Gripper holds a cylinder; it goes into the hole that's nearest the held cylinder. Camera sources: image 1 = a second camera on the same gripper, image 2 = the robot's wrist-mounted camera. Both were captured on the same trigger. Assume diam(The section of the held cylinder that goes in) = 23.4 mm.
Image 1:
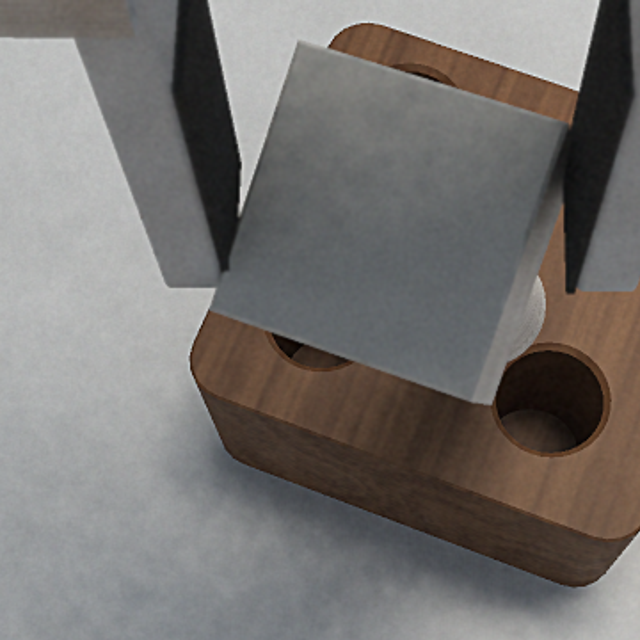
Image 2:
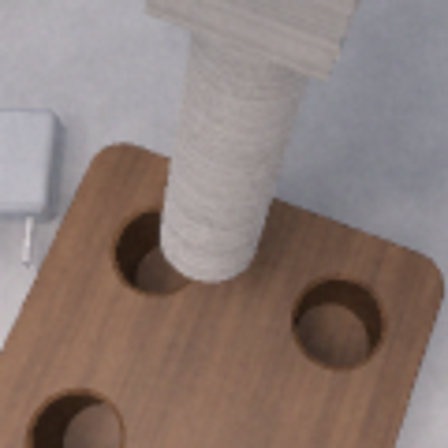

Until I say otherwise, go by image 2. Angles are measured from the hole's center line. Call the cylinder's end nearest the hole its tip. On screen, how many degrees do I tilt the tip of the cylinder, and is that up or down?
17°, up
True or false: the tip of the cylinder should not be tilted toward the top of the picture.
False
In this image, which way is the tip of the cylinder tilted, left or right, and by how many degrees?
Left, 10 degrees
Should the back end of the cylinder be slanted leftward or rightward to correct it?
It should be slanted leftward.
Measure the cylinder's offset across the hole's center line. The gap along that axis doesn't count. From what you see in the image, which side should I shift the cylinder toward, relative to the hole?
The left
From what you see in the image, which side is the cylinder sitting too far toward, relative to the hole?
The right
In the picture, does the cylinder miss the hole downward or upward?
It misses downward in the picture.
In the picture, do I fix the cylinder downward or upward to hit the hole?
Fix it upward in the picture.
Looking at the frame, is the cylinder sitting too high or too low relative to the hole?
Too low
